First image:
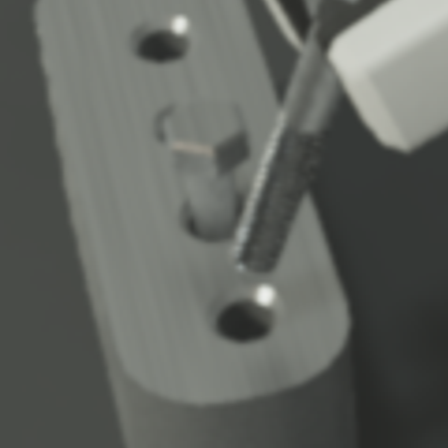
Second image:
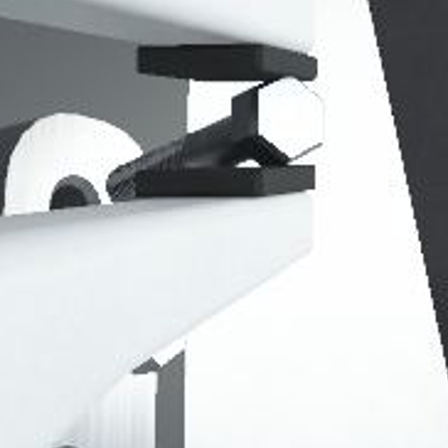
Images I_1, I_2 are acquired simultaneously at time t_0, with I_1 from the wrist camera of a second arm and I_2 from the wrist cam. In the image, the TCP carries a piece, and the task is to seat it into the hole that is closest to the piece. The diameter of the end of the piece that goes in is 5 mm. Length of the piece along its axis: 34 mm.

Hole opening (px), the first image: (245, 314)
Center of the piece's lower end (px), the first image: (252, 260)
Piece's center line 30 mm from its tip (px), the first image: (346, 10)
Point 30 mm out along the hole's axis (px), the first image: (220, 86)
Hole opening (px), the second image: (76, 209)
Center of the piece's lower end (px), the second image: (125, 187)
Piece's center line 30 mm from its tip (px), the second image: (267, 125)
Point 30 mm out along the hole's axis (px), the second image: (292, 163)
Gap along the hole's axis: 8 mm
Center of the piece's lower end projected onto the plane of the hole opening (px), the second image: (69, 199)
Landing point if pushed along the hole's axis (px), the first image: (258, 318)
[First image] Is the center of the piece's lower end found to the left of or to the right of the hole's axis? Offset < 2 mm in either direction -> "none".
none
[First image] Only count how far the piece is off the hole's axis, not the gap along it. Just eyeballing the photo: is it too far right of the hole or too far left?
It's too far right.
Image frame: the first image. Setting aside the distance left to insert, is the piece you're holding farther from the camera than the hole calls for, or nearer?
Nearer
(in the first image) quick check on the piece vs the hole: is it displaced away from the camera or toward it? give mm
toward the camera, 1 mm
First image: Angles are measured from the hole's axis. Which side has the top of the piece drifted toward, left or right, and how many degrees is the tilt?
Right, 21.1°
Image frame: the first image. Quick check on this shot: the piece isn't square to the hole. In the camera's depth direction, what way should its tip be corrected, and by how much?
Away from the camera, 4.2°
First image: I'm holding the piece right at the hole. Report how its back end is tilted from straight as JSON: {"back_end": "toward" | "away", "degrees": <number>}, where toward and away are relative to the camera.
{"back_end": "away", "degrees": 4.2}
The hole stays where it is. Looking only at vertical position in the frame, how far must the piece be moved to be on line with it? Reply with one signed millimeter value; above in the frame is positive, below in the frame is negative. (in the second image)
-1 mm
